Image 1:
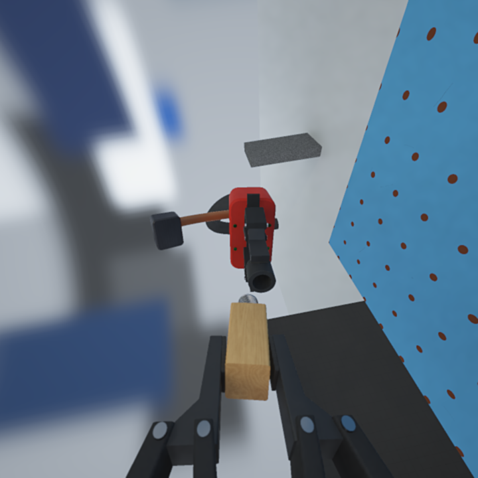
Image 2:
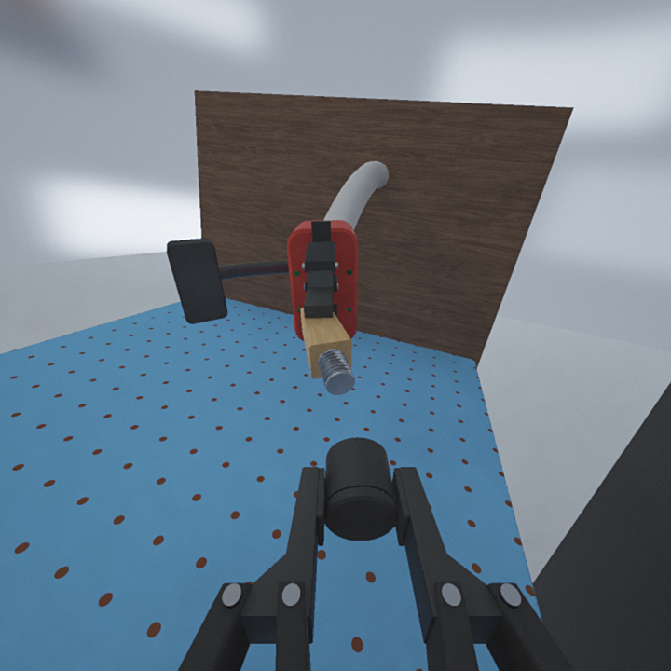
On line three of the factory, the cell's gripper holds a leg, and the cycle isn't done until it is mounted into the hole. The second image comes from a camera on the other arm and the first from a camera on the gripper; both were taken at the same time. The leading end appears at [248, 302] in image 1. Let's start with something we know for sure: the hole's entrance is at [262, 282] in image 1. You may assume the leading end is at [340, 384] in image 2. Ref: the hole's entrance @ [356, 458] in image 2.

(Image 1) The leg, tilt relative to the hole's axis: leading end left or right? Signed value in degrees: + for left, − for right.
-3
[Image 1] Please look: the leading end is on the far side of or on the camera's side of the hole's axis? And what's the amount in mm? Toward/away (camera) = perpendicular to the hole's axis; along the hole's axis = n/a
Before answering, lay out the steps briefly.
Image 1: leading end at [248, 302], hole at [262, 282]
Image 2: leading end at [340, 384], hole at [356, 458]
Let g be the gap along the axis, d the offset away from image 1's camera, and s the offset to the right in image 1
s ≈ -14.2 mm
In image 1 it looks 13.0 mm out along the axis: 0.64 g + 0.77 d + 0.04 s = 13.0
In image 2 it looks 34.6 mm out along the axis: 0.77 g - 0.15 d - 0.61 s = 34.6
Solving: g = 31.9 mm, d = -8.9 mm
Final answer: 8.9 mm to the camera's side
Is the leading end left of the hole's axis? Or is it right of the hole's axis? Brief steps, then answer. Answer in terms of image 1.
Leading end at [248, 302], hole at [262, 282]
Gap along the axis ≈ 31.7 mm
Pushed straight in, it lands at [245, 277]
Its miss has a component of 15.5 px left
Scale that way ≈ 1.09 px/mm
Offset = 15.5 / 1.09 = 14.2 mm
Final answer: left
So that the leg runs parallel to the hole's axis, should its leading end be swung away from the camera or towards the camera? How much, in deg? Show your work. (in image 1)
Leading end at [248, 302]
50 mm back along its center line: [247, 351]
If it were straight, that would be at [254, 367]
The difference has a component of 14.1 px towards the camera
At about 1.14 px/mm, that's 14.1 / 1.14 = 12.4 mm
Its tail end leans asin(12.4 / 50) = 14° that way, so its leading end points away from the camera
Final answer: 14 degrees towards
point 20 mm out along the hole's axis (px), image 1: [265, 297]
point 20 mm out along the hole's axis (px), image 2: [353, 424]
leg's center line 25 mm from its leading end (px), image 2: [329, 355]
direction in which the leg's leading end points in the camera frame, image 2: [0.24, 0.52, -0.82]
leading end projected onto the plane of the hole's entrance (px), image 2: [342, 432]
